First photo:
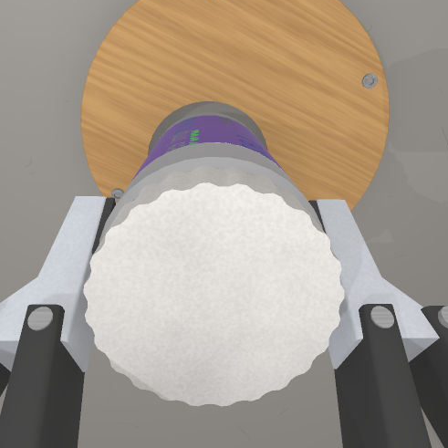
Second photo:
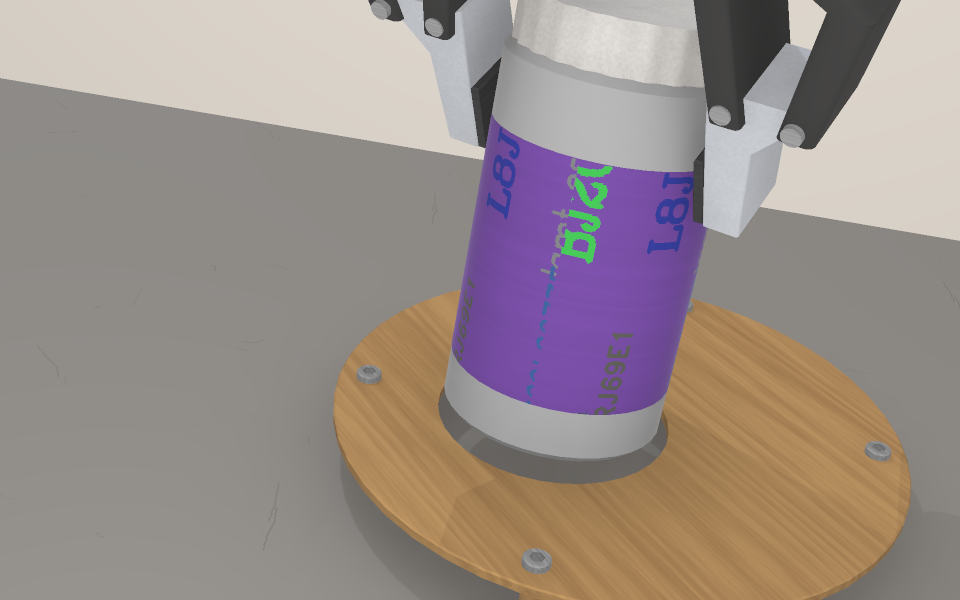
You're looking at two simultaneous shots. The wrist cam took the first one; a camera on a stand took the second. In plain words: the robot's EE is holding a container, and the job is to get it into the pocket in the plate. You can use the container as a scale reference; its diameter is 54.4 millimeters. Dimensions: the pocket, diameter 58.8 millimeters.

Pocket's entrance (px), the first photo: (208, 161)
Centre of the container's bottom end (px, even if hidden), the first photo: (208, 168)
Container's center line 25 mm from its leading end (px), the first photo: (209, 184)
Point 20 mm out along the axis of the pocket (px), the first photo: (208, 177)
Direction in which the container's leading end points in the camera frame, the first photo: [-0.04, -0.28, 0.96]
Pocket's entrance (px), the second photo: (553, 413)
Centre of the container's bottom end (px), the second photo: (550, 408)
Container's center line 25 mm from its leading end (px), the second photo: (569, 318)
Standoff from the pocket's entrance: 2.9 mm
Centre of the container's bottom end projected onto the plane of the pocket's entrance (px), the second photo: (548, 417)
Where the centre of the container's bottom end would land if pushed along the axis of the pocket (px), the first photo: (208, 166)
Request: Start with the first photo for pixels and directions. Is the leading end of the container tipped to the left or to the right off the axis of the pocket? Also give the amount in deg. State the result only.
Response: 0°
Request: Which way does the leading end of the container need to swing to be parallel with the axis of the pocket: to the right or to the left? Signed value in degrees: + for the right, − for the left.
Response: 0
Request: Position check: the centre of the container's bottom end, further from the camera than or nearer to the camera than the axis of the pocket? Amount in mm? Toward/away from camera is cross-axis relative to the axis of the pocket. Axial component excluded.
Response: Further, 2.6 mm
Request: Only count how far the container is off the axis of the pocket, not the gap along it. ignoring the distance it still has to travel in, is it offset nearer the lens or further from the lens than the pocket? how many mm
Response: further from the lens, 2.6 mm
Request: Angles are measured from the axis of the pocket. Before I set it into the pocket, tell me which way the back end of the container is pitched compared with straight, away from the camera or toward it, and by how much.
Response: Toward the camera by 6°
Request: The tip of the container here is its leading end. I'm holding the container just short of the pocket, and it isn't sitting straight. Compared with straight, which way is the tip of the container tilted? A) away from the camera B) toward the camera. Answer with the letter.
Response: A
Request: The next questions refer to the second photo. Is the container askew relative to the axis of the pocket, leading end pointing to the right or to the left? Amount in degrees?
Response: Left, 3°
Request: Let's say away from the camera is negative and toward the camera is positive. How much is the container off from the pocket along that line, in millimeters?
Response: +2.4 mm
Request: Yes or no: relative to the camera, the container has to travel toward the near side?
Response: No
